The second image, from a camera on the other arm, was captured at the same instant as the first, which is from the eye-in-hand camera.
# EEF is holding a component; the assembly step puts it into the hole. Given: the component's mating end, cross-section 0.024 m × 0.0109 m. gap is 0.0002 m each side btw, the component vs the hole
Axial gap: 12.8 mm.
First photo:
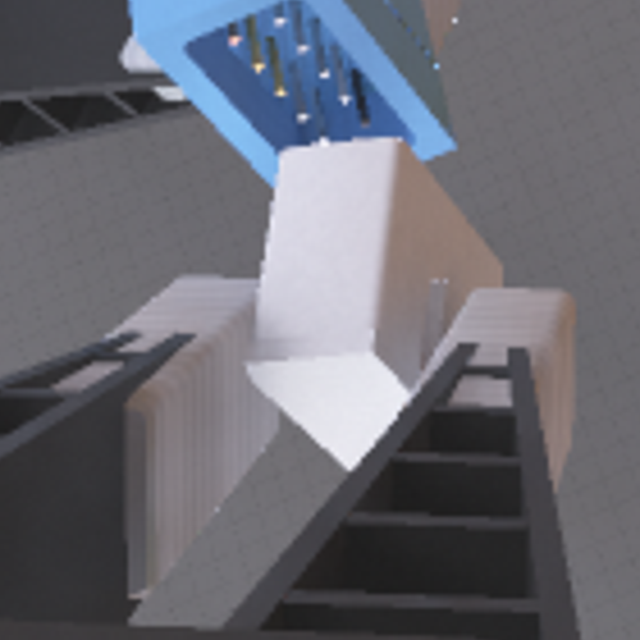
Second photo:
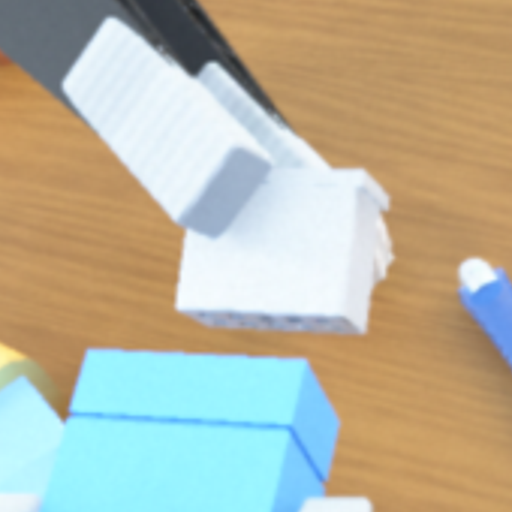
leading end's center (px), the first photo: [397, 210]
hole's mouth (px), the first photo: [305, 96]
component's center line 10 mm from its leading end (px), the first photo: [383, 316]
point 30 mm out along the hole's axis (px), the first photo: [362, 385]
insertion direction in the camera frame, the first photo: [-0.26, -0.78, 0.56]
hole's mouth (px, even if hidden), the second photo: [215, 386]
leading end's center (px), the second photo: [271, 322]
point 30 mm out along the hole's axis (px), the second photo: [264, 196]
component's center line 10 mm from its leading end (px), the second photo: [280, 250]
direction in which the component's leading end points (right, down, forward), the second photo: [-0.11, 0.99, -0.12]
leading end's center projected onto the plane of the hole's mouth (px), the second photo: [250, 405]
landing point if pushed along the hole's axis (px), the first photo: [372, 95]
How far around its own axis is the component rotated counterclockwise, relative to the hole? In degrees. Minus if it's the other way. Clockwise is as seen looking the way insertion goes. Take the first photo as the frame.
-2
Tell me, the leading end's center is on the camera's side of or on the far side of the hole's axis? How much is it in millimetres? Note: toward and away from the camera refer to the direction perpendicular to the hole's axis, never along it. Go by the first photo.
1.5 mm to the far side
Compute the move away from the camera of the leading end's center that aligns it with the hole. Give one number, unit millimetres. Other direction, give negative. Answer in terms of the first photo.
-1.5
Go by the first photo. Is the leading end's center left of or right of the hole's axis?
right
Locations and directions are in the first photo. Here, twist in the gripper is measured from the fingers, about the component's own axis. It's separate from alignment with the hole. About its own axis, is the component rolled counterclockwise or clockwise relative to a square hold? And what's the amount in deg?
16° counterclockwise
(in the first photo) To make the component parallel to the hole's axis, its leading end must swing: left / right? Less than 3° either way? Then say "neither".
left
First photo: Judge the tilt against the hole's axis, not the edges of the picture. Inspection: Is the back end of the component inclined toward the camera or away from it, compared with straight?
The back end is inclined 7° away from the camera.
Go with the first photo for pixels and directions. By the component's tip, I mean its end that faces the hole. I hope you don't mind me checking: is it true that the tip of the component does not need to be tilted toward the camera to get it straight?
Yes
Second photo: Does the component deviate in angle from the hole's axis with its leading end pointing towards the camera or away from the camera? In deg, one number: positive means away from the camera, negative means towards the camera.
+17
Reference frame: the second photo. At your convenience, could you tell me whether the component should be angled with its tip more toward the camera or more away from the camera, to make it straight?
Toward
